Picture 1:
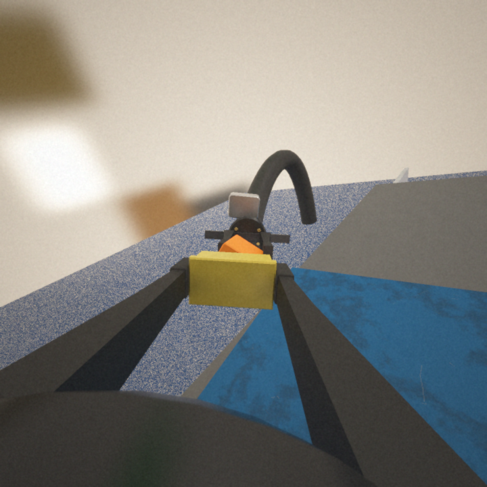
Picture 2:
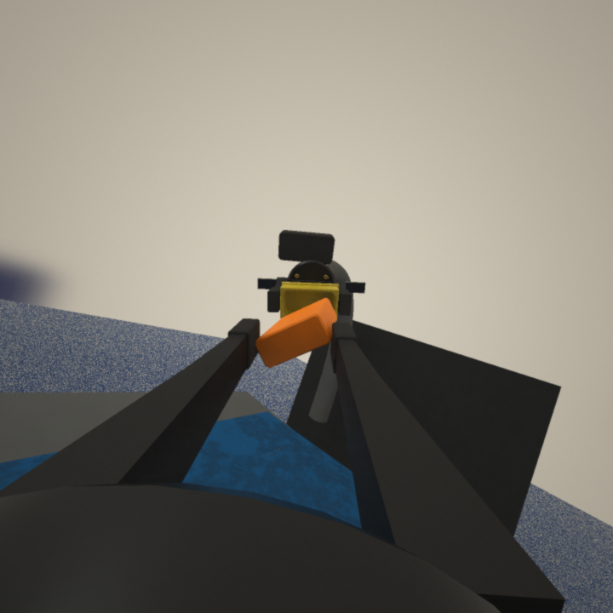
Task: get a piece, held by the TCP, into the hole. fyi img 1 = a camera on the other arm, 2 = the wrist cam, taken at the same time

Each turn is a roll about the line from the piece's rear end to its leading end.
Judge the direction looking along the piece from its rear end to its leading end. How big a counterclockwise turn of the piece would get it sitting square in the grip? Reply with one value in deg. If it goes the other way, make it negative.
-28
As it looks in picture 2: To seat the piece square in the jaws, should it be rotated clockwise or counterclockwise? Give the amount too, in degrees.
28 deg clockwise
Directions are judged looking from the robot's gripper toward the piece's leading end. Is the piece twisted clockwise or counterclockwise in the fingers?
counterclockwise
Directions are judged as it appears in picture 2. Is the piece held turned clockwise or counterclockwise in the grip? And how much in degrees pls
28 deg counterclockwise
